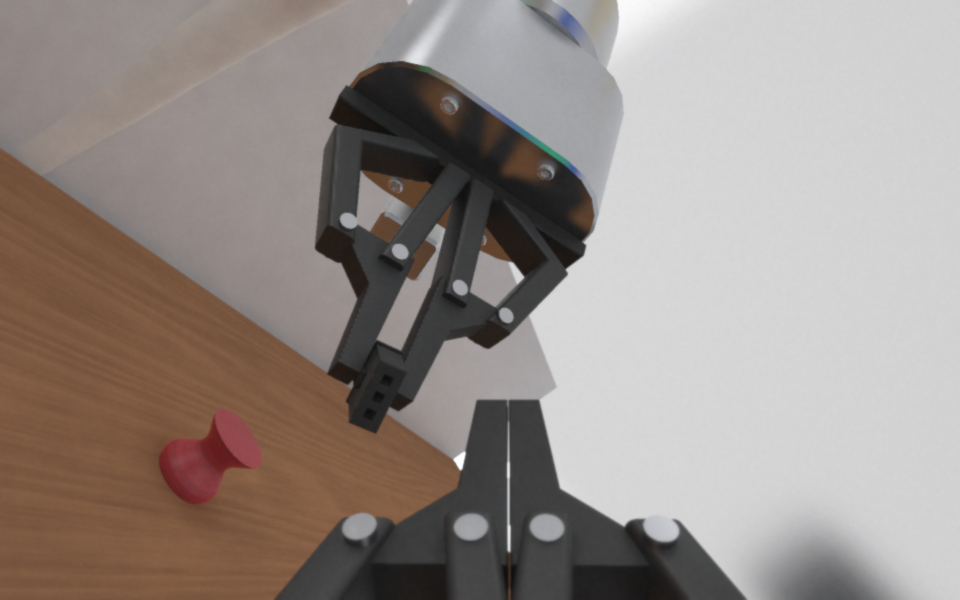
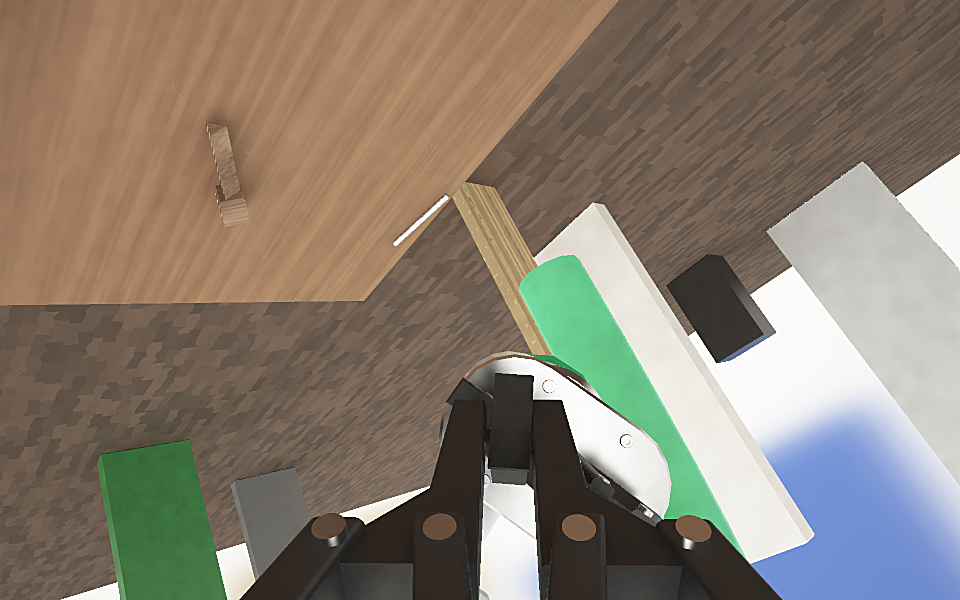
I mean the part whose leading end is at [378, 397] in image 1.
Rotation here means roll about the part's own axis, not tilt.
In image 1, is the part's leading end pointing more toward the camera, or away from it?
toward

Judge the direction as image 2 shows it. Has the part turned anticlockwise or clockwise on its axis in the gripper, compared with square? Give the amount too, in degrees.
clockwise, 4.2°
